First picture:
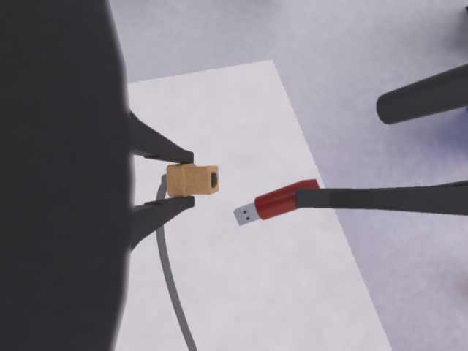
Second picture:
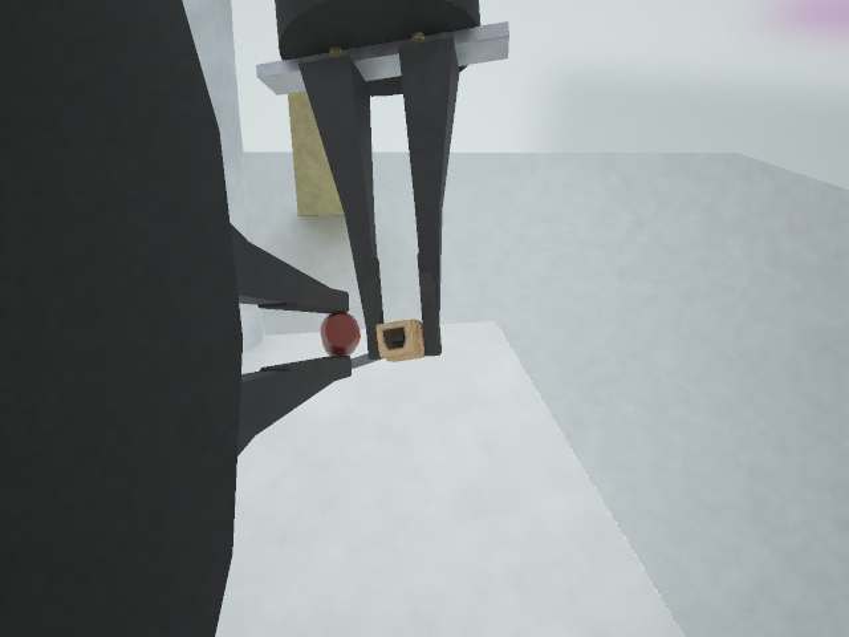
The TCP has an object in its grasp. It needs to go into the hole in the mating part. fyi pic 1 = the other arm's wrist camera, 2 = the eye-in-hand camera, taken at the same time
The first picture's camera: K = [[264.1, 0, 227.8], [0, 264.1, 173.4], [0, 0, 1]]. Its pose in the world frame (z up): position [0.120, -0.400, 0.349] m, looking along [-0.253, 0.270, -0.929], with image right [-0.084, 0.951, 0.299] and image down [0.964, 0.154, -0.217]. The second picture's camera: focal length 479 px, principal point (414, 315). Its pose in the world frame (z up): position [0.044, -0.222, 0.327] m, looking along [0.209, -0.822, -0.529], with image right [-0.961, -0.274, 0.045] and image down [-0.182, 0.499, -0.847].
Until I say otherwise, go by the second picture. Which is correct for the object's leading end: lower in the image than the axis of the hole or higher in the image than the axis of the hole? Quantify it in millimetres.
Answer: 5.5 mm lower

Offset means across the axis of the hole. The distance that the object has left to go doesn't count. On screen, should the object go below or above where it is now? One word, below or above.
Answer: above

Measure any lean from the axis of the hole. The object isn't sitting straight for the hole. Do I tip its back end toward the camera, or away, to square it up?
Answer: Away

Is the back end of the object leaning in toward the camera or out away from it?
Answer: toward

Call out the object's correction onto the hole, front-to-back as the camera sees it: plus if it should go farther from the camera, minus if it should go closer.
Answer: -17.7 mm

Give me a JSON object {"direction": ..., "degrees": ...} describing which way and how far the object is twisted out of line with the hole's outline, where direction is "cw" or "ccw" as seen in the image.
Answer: {"direction": "ccw", "degrees": 6.9}

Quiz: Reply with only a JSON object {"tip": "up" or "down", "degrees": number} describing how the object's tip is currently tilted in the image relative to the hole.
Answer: {"tip": "down", "degrees": 5.9}

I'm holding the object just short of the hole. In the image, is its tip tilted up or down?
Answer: Down
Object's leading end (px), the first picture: (237, 216)
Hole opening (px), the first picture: (214, 179)
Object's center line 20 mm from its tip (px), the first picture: (274, 203)
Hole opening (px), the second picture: (394, 338)
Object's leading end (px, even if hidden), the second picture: (338, 343)
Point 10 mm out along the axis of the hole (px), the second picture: (388, 337)
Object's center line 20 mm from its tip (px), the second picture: (339, 338)
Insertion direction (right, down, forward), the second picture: [0.19, 0.10, 0.98]
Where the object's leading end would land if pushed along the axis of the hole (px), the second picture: (349, 344)
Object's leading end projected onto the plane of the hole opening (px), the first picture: (215, 215)

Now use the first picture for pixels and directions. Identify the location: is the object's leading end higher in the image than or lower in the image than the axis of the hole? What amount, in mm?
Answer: 18.3 mm lower

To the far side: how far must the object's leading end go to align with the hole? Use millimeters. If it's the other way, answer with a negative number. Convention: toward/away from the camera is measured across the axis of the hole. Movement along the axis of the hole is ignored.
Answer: -2.9

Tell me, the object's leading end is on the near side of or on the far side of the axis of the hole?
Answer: Far side
